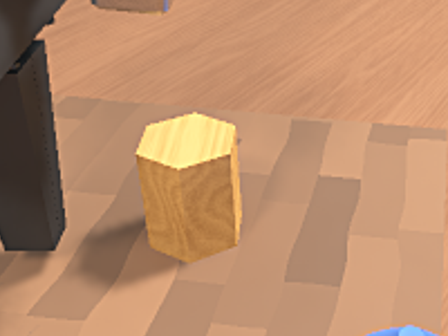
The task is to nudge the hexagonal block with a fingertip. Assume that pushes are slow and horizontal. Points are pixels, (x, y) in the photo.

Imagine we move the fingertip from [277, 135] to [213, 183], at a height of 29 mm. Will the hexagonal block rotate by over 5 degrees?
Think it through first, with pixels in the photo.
In the photo, it goes mostly left.
The center of mass is at [192, 186]. Projected to the push's height, it's at [191, 172].
The push's line passes below the center of mass.
Pushing left, below the center of mass, turns it clockwise.
Answer: Yes.
